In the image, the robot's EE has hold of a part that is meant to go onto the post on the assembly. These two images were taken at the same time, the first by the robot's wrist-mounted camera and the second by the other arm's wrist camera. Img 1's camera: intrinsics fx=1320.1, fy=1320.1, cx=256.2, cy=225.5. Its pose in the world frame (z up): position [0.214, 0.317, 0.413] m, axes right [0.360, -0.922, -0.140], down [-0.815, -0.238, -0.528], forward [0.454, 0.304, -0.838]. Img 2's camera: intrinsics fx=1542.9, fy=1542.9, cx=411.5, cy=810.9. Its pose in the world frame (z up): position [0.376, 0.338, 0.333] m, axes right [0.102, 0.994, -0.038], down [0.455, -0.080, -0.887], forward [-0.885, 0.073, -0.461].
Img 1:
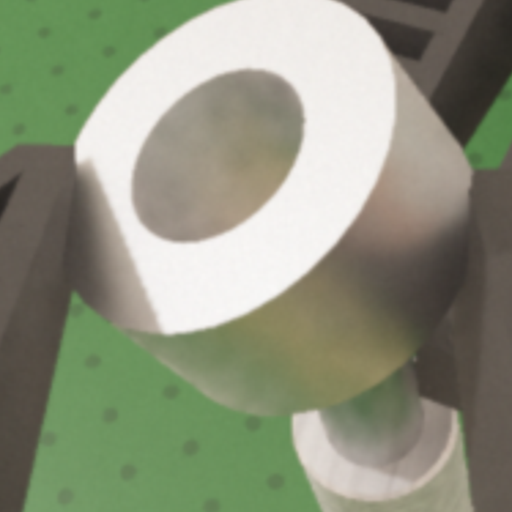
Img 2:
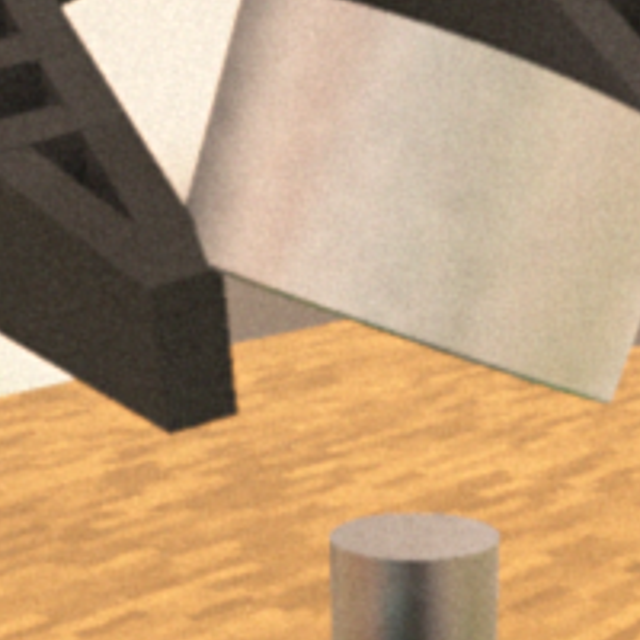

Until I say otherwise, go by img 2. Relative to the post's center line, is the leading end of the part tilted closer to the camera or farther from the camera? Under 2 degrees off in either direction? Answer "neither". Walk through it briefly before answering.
If it were straight, the part would be seen about 81° from end-on
It's seen about 89° from end-on
Its tail end leans 89 - 81 = 8° farther from the camera, so its leading end points closer to the camera
So: closer
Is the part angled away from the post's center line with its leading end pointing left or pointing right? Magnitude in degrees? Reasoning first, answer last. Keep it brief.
Leading end at (394, 329)
10 mm back along its center line: (441, 180)
If it were straight, that would be at (394, 172)
The difference has a component of 47.5 px right
At about 15.03 px/mm, that's 47.5 / 15.03 = 3.2 mm
Its tail end leans asin(3.2 / 10) = 19° that way, so its leading end points left
So: 19 degrees left
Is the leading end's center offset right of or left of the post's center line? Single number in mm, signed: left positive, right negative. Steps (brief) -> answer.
Leading end at (394, 329), post at (414, 535)
Gap along the axis ≈ 13.5 mm
Pushed straight on, it lands at (395, 521)
Its miss has a component of 19.1 px left
Scale that way ≈ 13.94 px/mm
Offset = 19.1 / 13.94 = 1.4 mm
So: 1.4
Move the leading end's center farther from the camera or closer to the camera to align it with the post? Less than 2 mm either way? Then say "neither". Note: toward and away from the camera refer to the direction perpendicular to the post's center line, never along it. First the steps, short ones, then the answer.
Img 2: leading end at (394, 329), post at (414, 535)
Img 1: leading end at (313, 251), post at (336, 287)
Let g be the gap along the axis, d the offset away from img 2's camera, and s the offset to the right in img 2
s ≈ -1.4 mm
In img 2 it looks 14.0 mm out along the axis: 0.96 g + 0.27 d = 14.0
In img 1 it looks 3.6 mm out along the axis: 0.5 g - 0.68 d + 0.54 s = 3.6
Solving: g = 13.6 mm, d = 3.6 mm
So: closer
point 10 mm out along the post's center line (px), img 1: (321, 235)
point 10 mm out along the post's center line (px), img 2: (414, 391)
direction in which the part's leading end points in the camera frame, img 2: [-0.32, 0.90, 0.30]
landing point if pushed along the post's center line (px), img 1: (334, 321)
